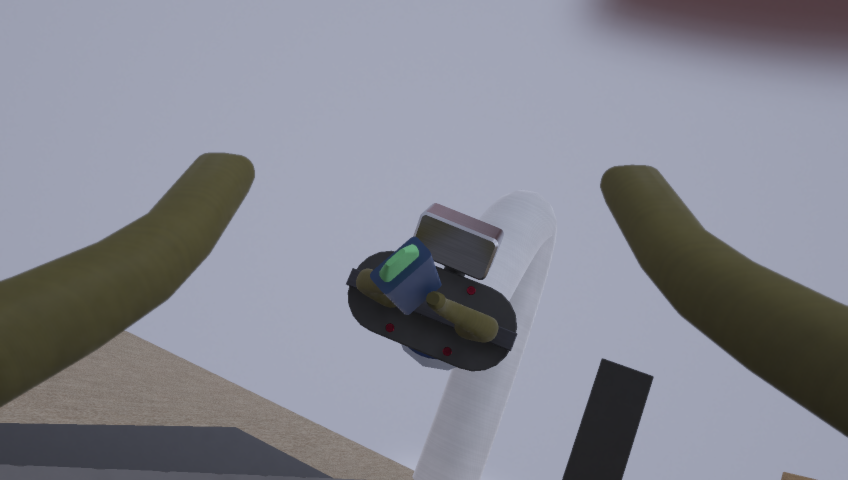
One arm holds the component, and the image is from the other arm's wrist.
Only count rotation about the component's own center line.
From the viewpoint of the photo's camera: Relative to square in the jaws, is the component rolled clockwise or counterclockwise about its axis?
clockwise
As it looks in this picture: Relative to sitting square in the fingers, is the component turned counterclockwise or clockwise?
clockwise
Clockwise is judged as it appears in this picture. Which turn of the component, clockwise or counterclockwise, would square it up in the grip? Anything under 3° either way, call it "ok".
counterclockwise
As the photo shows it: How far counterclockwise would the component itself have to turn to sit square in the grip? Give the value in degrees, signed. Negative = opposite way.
+26
